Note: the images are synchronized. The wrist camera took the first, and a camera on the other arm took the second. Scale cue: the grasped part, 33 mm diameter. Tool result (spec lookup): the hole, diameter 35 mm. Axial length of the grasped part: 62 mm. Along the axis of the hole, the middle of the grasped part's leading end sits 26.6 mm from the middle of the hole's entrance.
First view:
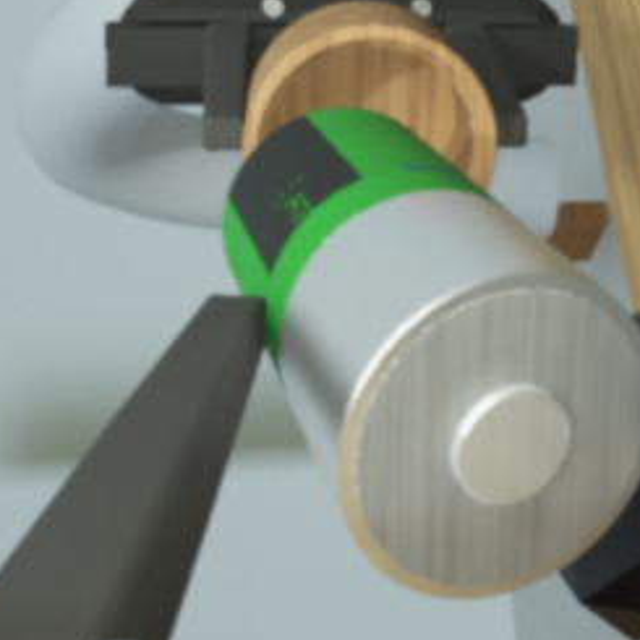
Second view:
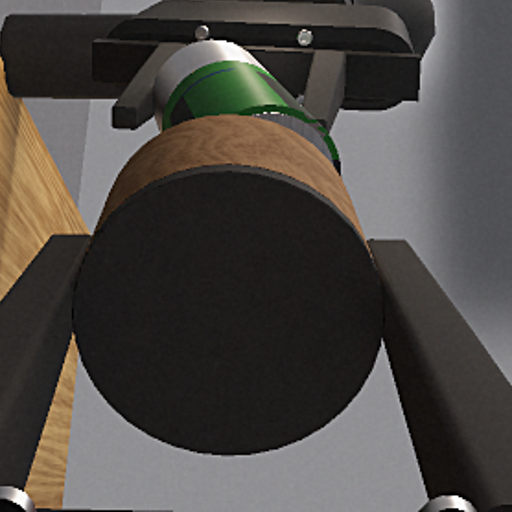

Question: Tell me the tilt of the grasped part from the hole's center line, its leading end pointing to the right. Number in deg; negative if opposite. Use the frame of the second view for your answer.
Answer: 12
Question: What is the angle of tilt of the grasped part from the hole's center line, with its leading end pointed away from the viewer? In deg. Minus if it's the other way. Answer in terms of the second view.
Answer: 2
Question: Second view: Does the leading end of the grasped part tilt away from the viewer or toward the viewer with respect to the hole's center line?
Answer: Away
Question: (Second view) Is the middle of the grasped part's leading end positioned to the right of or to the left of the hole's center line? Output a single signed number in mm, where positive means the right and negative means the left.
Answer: 7.2
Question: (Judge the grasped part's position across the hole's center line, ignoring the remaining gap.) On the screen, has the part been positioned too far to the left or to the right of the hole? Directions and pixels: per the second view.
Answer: It has been positioned too far to the right.
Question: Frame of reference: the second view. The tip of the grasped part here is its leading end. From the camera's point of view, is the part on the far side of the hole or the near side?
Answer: The far side
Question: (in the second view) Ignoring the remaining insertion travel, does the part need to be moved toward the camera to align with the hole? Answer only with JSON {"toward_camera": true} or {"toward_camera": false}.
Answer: {"toward_camera": true}
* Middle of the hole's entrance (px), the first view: x=372, y=150
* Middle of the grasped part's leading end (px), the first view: x=336, y=217
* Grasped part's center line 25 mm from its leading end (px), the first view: x=389, y=286
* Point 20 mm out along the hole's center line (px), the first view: x=382, y=191
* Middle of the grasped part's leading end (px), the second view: x=265, y=182
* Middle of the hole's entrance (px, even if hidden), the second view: x=228, y=235
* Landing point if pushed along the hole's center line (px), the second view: x=271, y=242
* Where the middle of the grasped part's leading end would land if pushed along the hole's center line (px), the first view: x=328, y=158
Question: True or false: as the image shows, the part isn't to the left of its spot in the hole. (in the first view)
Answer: False
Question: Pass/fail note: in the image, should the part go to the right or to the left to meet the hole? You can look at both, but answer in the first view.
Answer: To the right
